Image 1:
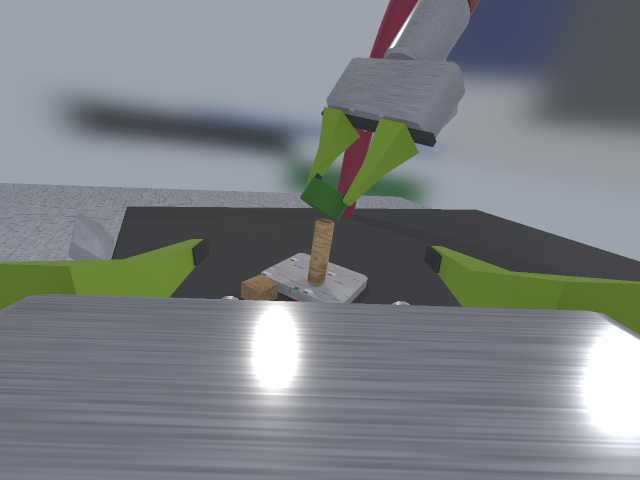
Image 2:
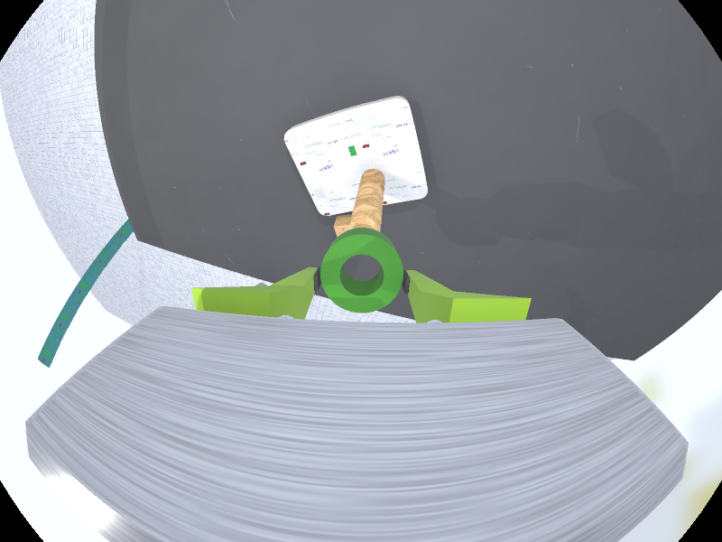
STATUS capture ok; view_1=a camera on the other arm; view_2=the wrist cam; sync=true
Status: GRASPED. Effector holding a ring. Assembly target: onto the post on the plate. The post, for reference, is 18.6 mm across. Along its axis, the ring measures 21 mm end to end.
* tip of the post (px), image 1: [325, 220]
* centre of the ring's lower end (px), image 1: [318, 209]
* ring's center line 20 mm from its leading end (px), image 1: [330, 191]
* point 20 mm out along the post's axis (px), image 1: [328, 200]
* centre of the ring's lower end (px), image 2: [362, 263]
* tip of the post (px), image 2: [363, 233]
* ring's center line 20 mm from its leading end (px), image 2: [361, 274]
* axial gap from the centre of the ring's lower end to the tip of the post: 12 mm
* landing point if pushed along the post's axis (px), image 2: [364, 249]
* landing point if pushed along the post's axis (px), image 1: [316, 222]

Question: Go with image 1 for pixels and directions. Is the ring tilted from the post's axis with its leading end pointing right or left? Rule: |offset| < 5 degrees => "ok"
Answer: left

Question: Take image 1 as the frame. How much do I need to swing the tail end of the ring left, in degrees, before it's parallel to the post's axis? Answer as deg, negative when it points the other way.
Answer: 24

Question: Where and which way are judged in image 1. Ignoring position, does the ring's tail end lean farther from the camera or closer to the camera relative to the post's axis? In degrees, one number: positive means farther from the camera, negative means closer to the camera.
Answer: 19

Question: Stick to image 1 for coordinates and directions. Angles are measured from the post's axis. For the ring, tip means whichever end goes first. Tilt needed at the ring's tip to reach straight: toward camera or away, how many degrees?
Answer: Away, 19°

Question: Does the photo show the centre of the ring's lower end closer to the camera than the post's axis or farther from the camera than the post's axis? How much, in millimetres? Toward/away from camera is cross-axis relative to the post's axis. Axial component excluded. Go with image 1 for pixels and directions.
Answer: closer, 9 mm

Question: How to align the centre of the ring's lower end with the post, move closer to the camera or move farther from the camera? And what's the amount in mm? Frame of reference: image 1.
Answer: farther, 9 mm

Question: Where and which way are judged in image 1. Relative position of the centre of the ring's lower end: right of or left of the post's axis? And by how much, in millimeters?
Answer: left, 8 mm

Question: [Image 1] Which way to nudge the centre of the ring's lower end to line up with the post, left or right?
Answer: right

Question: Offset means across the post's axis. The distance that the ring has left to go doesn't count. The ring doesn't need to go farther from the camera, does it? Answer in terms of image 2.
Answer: No, it doesn't.
